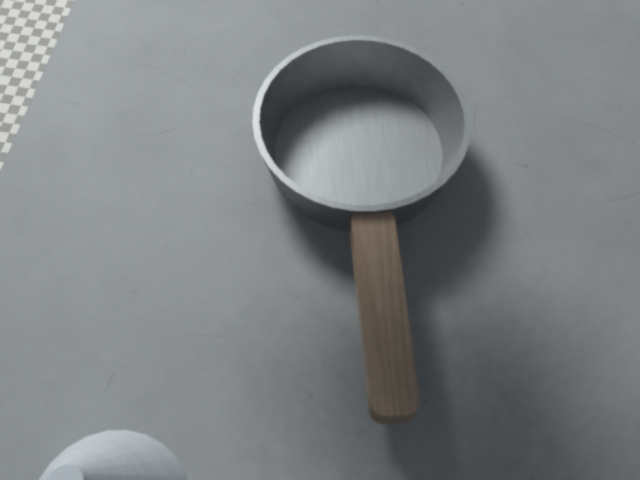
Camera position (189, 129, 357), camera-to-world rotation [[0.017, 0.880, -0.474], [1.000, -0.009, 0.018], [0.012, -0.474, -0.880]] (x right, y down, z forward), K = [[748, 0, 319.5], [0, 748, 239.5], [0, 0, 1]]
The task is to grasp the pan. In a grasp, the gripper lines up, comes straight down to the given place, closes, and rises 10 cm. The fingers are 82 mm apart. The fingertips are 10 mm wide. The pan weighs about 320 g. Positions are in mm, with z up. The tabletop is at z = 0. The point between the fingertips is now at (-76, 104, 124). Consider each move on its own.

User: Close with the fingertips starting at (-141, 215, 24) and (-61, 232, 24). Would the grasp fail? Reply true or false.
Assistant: true

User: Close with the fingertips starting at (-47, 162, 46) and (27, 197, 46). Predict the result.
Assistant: The fingers miss it, and close on air.
